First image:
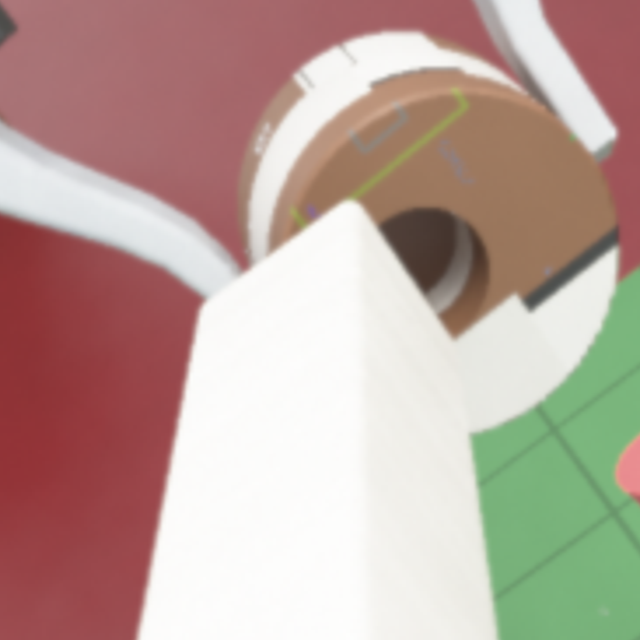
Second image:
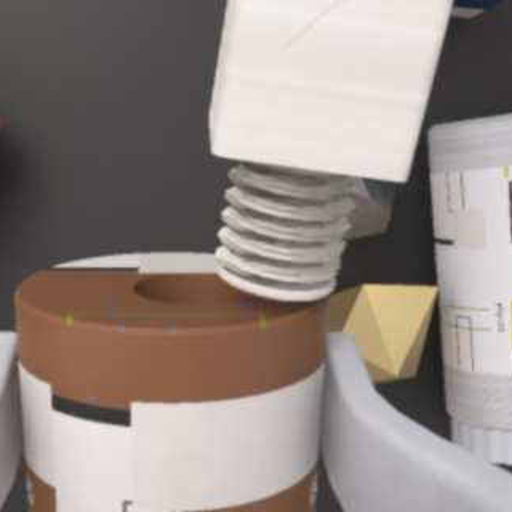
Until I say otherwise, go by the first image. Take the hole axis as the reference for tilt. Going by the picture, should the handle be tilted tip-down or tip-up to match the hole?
tip-up
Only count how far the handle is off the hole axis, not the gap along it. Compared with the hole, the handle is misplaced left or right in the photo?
Left
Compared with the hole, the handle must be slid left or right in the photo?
Right
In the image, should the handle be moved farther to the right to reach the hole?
Yes
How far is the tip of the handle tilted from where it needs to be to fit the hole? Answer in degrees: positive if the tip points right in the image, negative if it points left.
+11°
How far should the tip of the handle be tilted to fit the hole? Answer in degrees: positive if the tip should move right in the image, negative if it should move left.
-11°
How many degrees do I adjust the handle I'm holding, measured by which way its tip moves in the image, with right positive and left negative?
-11°
